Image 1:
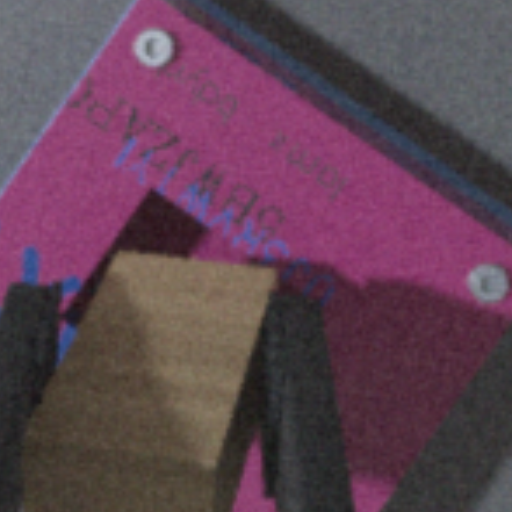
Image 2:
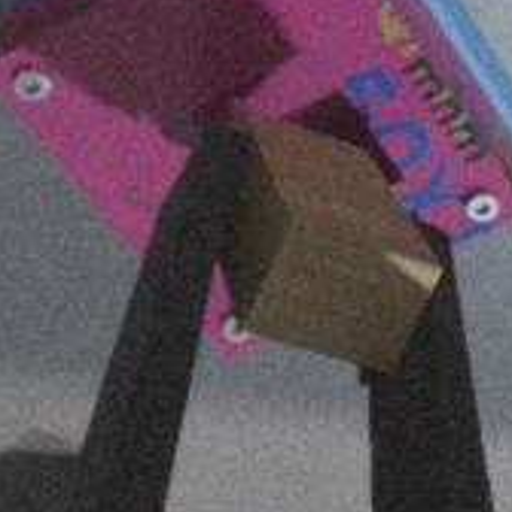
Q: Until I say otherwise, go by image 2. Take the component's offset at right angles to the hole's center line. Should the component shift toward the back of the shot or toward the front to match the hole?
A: Toward the front
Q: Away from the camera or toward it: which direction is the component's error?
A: Away from the camera.
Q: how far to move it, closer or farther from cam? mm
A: closer, 1.3 mm
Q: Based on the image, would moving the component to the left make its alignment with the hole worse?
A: Yes
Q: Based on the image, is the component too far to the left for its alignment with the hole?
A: Yes
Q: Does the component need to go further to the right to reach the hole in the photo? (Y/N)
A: Y
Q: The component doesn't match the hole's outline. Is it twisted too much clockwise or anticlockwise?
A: anticlockwise
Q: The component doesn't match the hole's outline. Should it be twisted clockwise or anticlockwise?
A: clockwise
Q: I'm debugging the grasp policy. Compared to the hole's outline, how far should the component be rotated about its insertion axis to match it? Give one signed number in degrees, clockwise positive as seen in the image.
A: 31°
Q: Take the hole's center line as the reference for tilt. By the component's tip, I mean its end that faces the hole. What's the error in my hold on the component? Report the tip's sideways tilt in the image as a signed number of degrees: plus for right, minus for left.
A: -13°
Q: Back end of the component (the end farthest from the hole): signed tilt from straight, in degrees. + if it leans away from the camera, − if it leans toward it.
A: -14°
